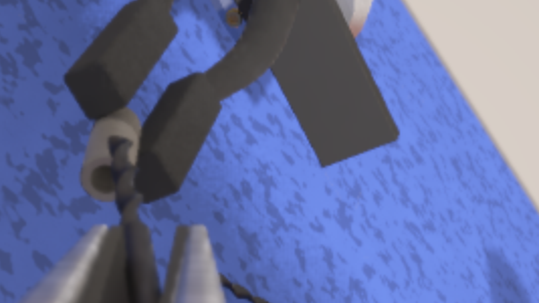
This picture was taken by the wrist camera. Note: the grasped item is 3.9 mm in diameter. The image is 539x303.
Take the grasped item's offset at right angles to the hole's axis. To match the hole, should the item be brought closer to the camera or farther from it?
Farther
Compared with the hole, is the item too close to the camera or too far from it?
Too close
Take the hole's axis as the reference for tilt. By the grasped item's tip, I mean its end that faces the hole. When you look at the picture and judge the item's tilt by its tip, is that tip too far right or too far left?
The tip is too far left.
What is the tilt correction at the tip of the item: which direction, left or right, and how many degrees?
Right, 8°
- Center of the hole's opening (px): (105, 179)
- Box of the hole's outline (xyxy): [90, 165, 121, 193]
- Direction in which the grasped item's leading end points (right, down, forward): [-0.20, -0.47, 0.86]
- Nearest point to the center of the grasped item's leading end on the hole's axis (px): (105, 180)
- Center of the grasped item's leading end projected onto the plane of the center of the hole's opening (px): (120, 140)
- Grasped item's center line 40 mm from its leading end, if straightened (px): (94, 267)
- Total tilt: 8°
